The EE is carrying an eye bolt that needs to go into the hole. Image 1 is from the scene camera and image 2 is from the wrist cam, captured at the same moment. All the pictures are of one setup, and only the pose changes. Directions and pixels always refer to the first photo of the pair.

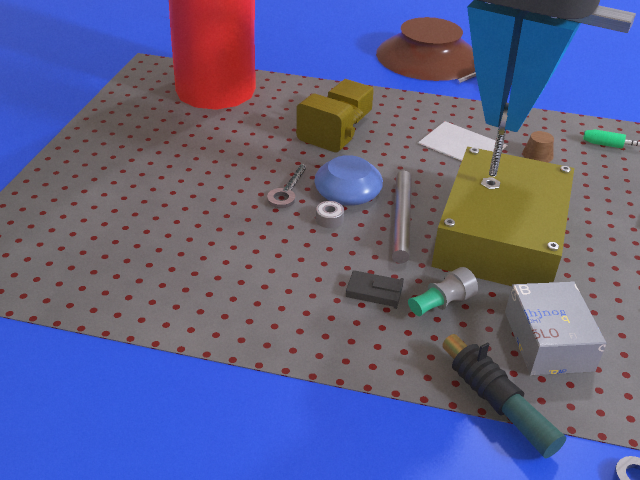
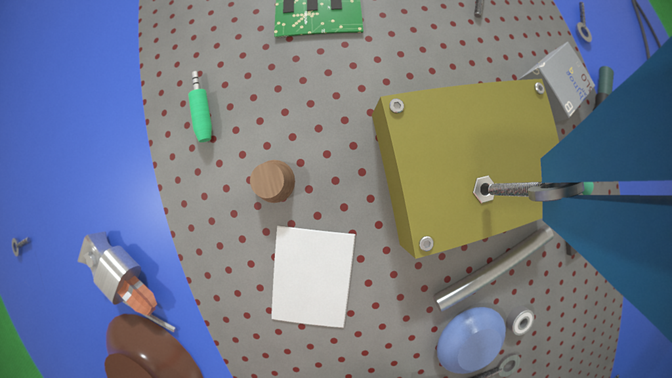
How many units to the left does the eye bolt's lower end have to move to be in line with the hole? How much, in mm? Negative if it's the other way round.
0.0

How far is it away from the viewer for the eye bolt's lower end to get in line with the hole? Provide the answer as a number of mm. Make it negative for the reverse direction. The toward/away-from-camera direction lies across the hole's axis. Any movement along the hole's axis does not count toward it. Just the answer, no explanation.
0.0

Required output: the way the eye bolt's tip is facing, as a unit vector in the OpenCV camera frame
[-0.03, 0.77, 0.64]

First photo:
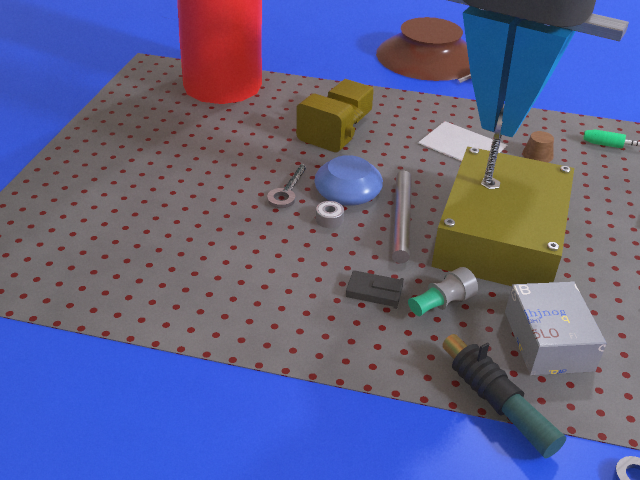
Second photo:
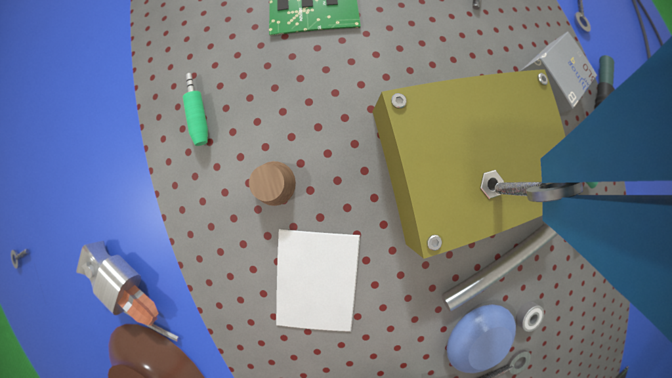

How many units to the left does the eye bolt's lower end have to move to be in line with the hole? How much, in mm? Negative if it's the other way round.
-2.3

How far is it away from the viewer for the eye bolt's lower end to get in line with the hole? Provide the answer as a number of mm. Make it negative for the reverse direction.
1.9

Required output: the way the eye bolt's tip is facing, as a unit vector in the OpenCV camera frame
[-0.07, 0.82, 0.56]
